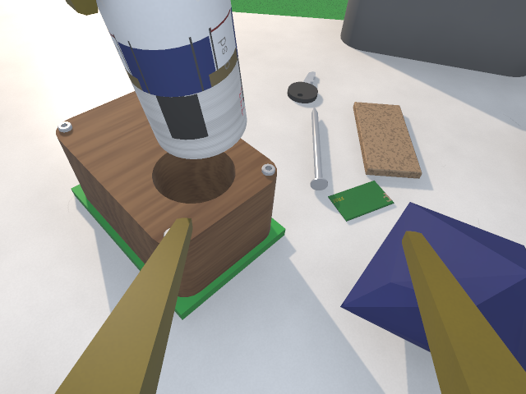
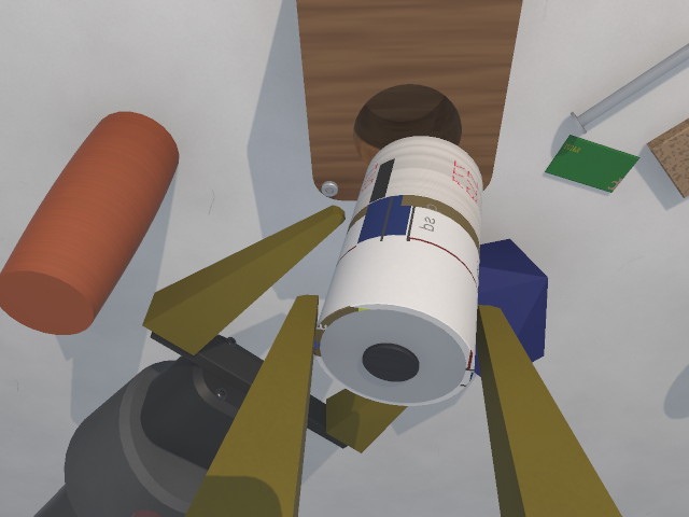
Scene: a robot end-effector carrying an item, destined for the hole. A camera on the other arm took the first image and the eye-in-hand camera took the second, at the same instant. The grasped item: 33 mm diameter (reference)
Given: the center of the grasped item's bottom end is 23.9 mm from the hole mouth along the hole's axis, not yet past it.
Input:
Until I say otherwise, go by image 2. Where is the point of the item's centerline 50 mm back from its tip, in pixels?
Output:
(398, 319)

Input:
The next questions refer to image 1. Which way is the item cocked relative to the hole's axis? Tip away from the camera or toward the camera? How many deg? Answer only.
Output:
away, 5°

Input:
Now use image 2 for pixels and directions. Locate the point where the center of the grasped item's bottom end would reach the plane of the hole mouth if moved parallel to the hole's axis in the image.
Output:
(418, 142)

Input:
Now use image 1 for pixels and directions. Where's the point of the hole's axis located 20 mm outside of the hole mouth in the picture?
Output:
(189, 133)

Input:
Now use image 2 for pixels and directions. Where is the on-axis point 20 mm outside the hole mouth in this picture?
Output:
(409, 171)

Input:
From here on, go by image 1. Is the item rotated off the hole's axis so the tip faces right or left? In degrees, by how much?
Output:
right, 8°

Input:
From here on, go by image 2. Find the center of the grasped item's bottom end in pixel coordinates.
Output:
(422, 187)

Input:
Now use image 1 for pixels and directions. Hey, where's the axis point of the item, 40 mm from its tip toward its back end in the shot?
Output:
(170, 16)

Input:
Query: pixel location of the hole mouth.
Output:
(194, 171)

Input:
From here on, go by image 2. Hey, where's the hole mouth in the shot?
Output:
(407, 135)

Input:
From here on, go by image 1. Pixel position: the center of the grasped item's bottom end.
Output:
(201, 124)

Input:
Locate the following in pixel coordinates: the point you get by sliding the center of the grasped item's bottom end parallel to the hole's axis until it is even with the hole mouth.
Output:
(205, 171)

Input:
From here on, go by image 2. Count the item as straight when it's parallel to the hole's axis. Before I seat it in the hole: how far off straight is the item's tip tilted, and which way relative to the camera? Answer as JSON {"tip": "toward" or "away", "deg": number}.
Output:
{"tip": "away", "deg": 2}

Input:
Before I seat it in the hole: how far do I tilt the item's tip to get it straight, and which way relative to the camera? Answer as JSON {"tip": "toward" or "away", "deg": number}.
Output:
{"tip": "toward", "deg": 2}

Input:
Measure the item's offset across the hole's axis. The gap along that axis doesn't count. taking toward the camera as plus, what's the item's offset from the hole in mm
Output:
-3 mm

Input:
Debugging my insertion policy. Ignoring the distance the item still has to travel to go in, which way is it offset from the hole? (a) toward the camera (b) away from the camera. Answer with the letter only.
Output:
b
